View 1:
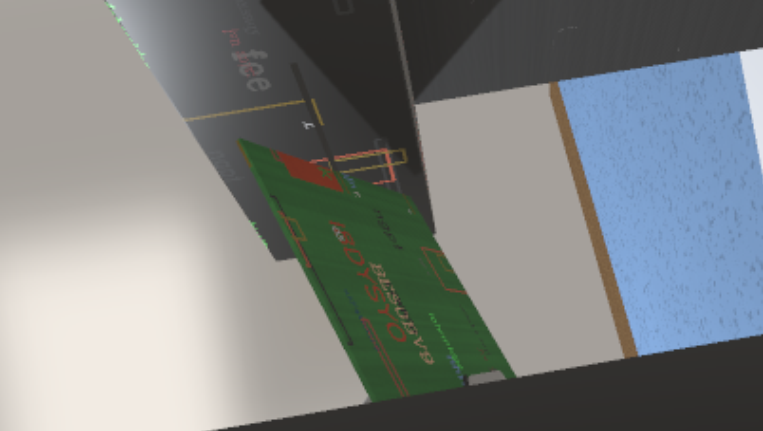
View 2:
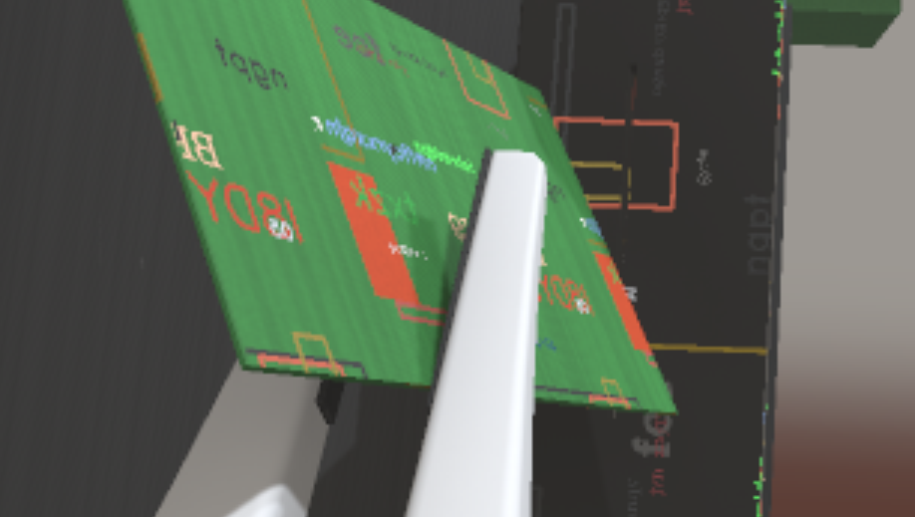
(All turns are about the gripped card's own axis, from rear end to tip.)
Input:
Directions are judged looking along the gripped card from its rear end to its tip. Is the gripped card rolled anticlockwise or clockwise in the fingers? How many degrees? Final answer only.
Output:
28 degrees anticlockwise
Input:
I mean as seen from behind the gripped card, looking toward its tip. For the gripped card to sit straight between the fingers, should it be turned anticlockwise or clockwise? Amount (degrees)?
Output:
28 degrees clockwise
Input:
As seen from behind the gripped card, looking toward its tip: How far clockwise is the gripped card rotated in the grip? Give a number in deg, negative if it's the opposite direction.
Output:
-28
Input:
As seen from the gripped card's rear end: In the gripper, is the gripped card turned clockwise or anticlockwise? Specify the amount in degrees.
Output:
28 degrees anticlockwise
